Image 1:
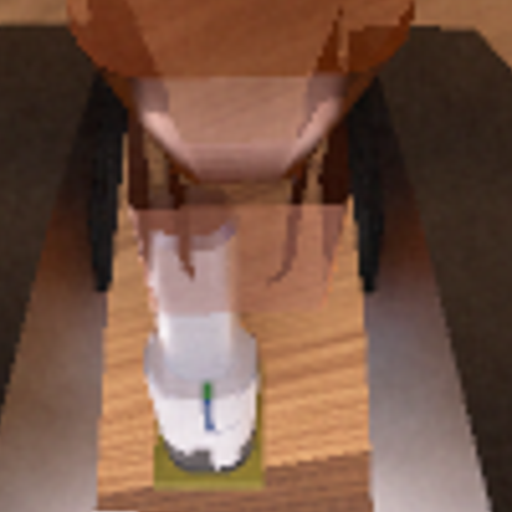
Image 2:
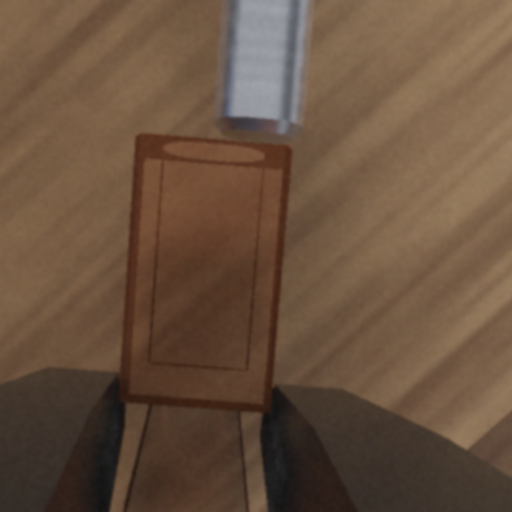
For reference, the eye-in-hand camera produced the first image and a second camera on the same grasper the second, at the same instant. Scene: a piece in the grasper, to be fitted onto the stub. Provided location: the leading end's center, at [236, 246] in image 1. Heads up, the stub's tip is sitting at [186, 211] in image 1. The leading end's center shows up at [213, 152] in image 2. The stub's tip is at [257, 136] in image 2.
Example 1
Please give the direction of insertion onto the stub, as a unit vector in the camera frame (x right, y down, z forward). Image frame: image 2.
[0.08, -0.99, -0.10]

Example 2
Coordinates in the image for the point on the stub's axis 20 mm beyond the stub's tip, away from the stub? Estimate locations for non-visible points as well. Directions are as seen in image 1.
[176, 110]

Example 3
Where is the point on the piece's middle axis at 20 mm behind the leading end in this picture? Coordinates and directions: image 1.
[237, 147]

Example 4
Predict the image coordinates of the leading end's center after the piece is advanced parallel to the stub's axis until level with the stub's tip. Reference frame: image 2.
[216, 122]

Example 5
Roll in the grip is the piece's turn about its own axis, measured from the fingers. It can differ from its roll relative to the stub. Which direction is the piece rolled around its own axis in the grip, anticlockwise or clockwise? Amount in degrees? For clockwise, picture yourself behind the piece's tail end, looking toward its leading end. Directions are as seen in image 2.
2 deg anticlockwise

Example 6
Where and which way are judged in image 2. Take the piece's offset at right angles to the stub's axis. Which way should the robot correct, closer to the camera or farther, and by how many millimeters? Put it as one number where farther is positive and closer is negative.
+4.3 mm

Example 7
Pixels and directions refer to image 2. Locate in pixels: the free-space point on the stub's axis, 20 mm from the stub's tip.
[241, 338]

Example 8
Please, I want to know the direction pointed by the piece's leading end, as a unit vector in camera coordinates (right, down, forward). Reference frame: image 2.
[0.08, -0.99, -0.10]

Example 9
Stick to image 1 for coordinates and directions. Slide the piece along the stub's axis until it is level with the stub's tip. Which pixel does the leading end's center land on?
[236, 257]

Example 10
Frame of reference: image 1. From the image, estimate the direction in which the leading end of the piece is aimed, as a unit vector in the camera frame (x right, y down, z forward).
[-0.02, 0.40, 0.92]

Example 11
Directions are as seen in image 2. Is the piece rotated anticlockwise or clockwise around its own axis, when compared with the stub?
anticlockwise

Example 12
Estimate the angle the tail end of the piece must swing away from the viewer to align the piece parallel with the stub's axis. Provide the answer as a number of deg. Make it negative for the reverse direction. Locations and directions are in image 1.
0

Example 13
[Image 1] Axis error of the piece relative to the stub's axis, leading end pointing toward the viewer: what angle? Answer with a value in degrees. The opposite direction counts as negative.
0
